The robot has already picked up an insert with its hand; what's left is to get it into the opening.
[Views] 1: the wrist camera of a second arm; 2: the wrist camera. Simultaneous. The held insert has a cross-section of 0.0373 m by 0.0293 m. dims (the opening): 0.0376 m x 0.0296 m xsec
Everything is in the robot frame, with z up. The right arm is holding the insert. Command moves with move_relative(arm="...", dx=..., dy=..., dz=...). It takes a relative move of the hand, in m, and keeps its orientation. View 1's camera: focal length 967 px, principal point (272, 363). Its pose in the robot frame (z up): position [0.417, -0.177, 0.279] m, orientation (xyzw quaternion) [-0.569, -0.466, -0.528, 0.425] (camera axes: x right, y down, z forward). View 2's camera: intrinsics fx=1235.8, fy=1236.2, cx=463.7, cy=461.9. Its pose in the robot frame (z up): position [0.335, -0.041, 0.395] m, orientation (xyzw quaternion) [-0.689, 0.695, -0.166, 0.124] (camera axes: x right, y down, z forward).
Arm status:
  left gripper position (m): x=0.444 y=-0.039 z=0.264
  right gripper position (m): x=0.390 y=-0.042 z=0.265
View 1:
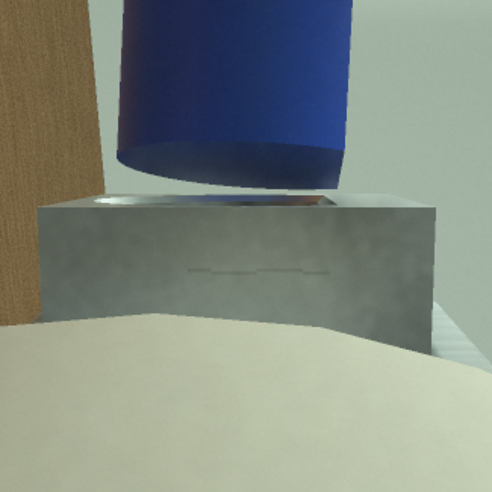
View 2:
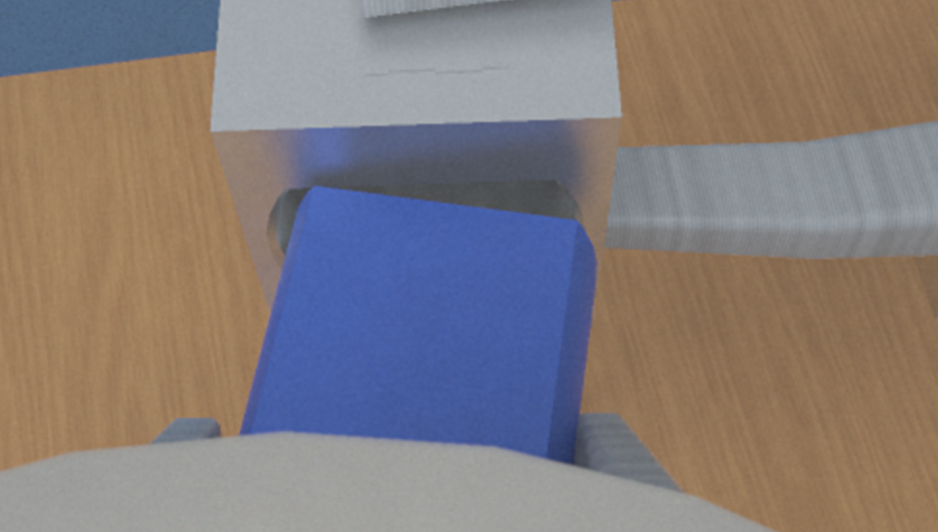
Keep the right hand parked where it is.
move_relative(arm="right", dx=0.000, dy=0.000, dz=0.000)
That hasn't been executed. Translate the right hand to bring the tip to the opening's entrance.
move_relative(arm="right", dx=0.004, dy=0.002, dz=-0.003)
